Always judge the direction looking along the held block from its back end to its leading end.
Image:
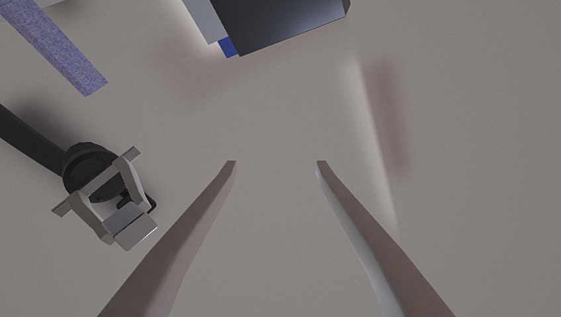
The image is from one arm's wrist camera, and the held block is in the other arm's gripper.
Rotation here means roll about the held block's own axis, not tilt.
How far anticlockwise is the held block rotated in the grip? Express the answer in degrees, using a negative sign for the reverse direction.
8
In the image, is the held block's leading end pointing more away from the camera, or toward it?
Toward
